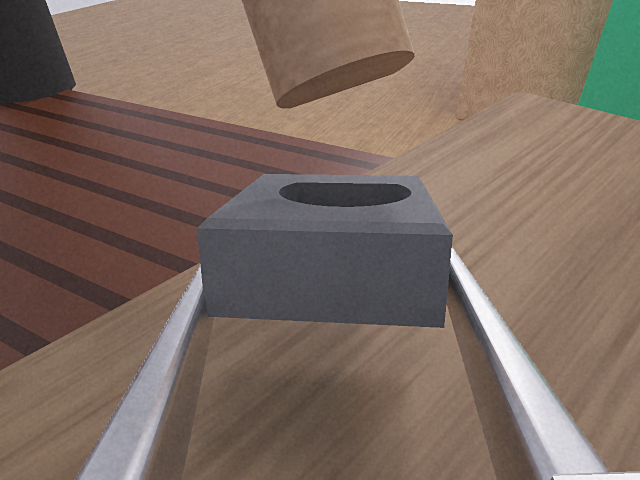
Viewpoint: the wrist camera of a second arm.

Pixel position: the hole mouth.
(344, 190)
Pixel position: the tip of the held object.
(344, 82)
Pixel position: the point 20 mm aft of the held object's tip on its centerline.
(322, 12)
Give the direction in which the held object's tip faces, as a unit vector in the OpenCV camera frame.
[0.31, 0.94, 0.12]
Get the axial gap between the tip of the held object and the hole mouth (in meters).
0.0321 m
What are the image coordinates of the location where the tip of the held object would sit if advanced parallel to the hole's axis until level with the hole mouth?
(343, 192)
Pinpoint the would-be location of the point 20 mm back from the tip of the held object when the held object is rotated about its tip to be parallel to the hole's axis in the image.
(345, 4)
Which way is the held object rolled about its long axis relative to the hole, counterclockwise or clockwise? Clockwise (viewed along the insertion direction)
Counterclockwise
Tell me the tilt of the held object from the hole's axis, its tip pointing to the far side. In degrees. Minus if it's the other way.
-10.4
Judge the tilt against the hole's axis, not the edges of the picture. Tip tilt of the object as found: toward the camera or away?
As found, the tip is tilted 10.4° toward the camera.
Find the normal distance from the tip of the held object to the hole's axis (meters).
0.0027 m
